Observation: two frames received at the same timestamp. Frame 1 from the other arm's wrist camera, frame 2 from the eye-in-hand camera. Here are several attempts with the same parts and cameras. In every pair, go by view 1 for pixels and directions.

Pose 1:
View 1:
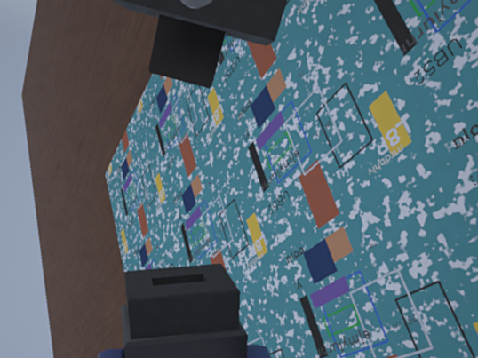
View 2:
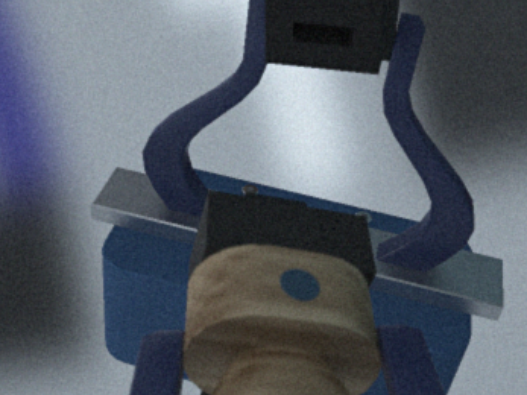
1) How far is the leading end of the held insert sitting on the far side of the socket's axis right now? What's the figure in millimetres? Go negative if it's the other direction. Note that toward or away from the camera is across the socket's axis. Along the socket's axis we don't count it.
-11.7
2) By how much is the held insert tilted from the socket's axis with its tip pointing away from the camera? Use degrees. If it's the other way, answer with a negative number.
3
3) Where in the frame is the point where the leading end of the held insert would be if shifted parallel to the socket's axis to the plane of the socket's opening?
(185, 304)

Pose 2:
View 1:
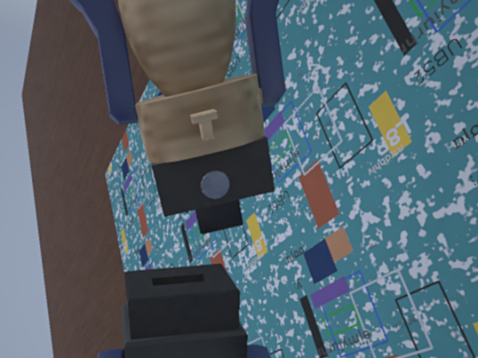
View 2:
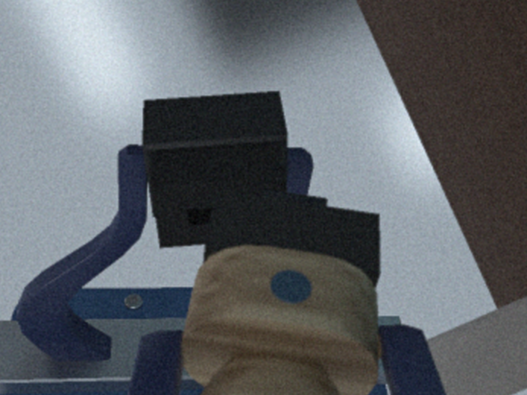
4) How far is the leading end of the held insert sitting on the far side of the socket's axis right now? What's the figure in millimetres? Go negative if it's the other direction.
12.4
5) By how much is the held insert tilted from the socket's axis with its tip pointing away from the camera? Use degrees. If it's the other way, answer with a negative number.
3
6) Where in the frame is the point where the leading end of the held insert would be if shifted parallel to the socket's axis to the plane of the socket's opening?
(220, 258)

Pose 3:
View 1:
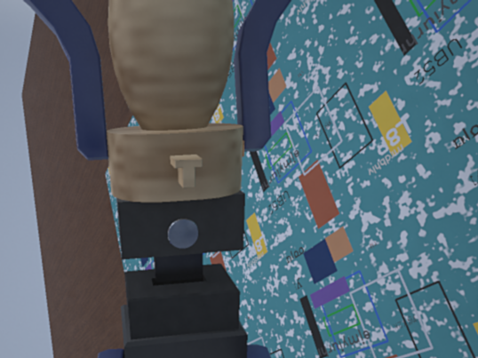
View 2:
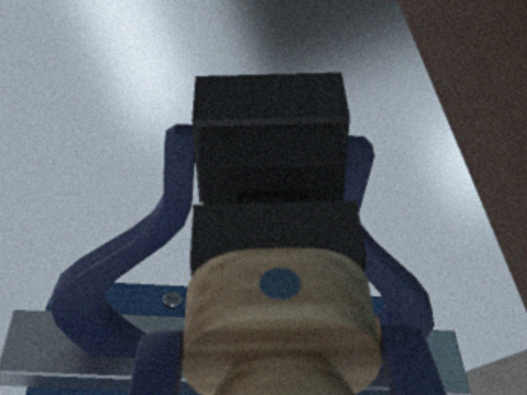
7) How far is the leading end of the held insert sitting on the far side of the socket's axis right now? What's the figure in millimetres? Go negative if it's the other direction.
0.0
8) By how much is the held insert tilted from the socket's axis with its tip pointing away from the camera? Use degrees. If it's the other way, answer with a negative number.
0
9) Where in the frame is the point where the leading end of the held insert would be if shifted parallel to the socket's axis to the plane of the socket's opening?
(178, 279)

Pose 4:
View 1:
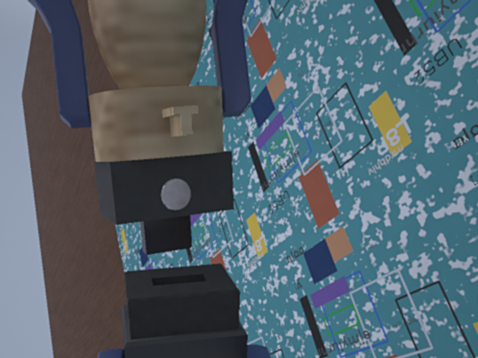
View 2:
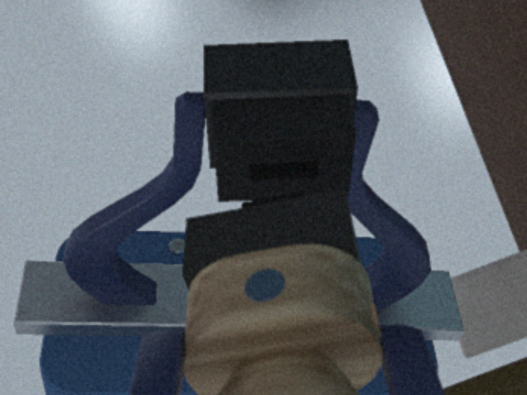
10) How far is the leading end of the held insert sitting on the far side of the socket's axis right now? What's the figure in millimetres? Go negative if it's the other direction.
-0.2
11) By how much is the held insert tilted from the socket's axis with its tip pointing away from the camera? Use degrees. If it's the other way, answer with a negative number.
-6
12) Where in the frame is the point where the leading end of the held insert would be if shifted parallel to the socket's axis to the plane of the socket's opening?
(168, 280)

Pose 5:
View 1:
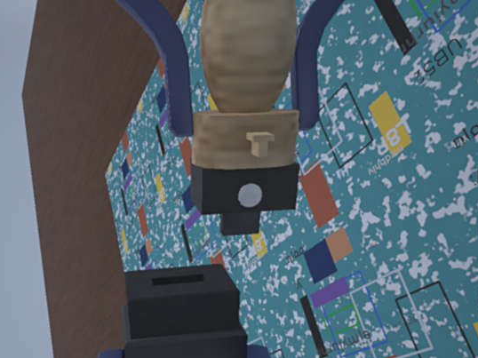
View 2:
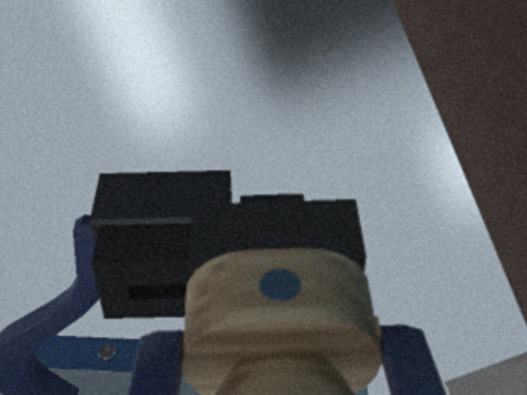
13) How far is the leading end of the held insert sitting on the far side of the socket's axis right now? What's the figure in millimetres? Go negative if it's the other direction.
27.6
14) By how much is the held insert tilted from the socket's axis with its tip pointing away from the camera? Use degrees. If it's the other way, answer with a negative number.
1
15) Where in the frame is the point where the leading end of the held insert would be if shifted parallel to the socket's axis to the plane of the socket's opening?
(239, 238)
